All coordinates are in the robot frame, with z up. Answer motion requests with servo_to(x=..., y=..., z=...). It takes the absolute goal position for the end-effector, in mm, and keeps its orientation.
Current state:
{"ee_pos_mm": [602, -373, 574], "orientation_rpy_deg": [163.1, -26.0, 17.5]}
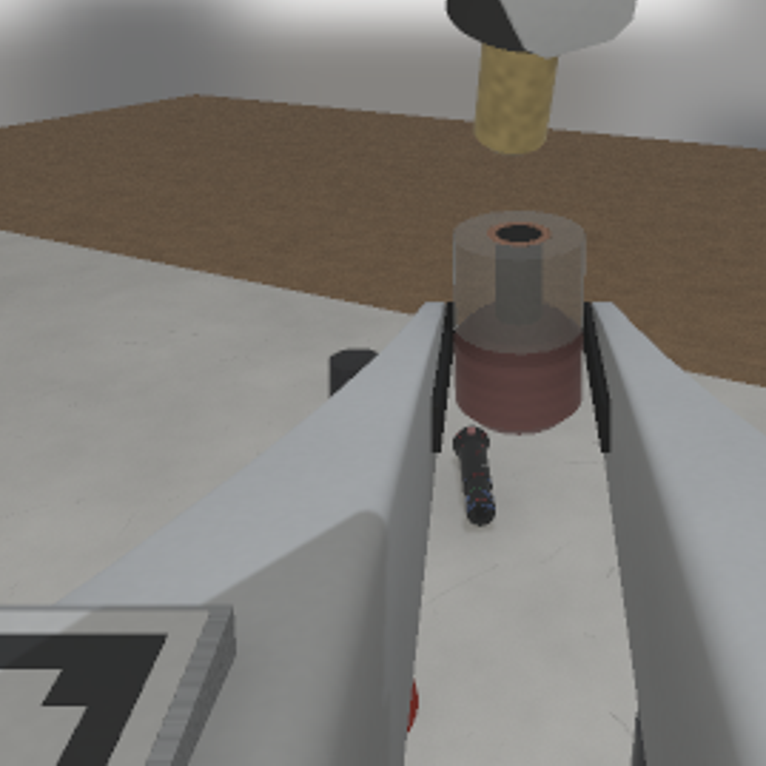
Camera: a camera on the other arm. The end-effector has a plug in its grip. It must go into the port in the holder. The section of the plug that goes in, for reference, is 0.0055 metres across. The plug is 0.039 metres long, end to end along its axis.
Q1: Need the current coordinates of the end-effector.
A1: [602, -373, 574]
